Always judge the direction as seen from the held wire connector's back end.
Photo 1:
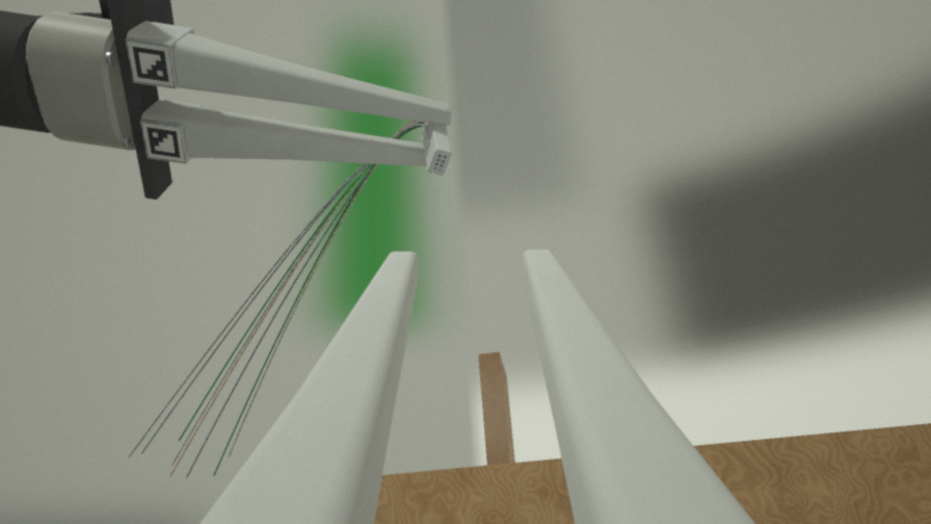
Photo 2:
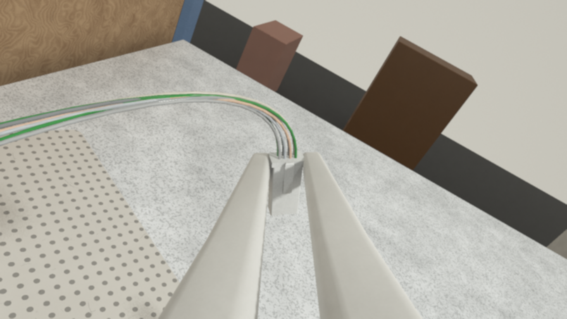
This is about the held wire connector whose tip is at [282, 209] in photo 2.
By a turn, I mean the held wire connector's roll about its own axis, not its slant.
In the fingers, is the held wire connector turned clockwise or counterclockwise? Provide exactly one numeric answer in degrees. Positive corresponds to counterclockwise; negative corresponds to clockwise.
12.7
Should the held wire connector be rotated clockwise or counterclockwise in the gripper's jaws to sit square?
clockwise
